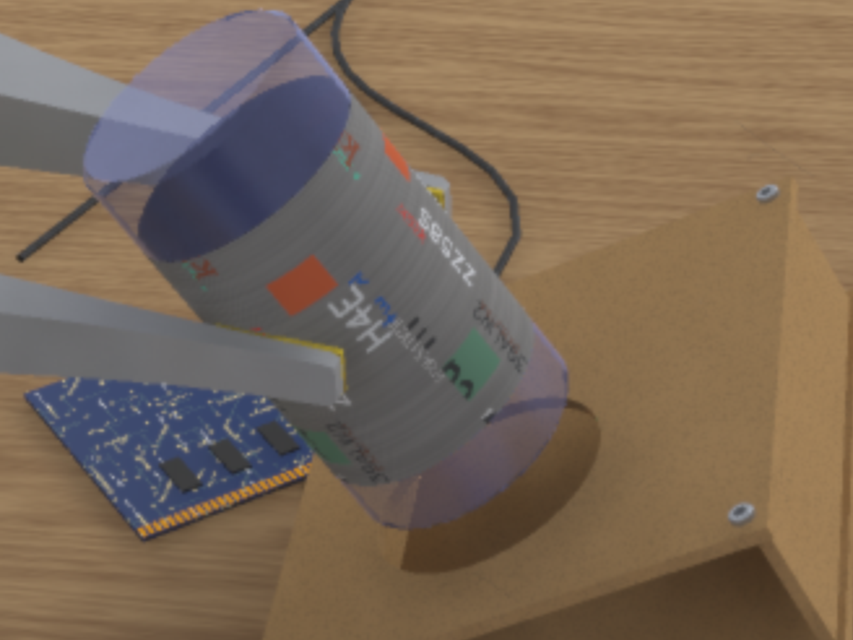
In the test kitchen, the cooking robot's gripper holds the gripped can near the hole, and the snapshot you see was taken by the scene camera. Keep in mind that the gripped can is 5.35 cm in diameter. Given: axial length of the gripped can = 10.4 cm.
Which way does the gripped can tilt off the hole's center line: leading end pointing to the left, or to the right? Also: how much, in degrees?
5 degrees right

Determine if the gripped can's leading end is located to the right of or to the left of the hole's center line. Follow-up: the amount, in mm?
1.8 mm right

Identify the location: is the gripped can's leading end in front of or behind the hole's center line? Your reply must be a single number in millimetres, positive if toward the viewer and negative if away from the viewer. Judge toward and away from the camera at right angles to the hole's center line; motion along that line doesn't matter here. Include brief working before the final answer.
Leading end at (468,439), hole at (487,483)
Gap along the axis ≈ 14.8 mm
Pushed straight in, it lands at (501,490)
Its miss has a component of 13.4 px toward the viewer
Scale that way ≈ 2.34 px/mm
Offset = 13.4 / 2.34 = 5.7 mm
Answer: 5.7

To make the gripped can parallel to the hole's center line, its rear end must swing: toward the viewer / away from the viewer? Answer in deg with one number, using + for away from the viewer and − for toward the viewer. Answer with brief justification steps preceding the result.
If it were straight, the gripped can would be seen about 61° from end-on
It's seen about 59° from end-on
Its rear end leans 61 - 59 = 2° toward the viewer, so its leading end points away from the viewer
Answer: 2

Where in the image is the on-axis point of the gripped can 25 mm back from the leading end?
(402,360)

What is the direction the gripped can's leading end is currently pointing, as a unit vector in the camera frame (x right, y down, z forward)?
[0.59, 0.71, 0.39]

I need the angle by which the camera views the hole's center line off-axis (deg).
60

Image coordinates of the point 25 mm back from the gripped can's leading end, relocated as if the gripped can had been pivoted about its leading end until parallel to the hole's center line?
(410,353)

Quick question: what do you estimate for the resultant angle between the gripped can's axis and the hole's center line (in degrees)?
5
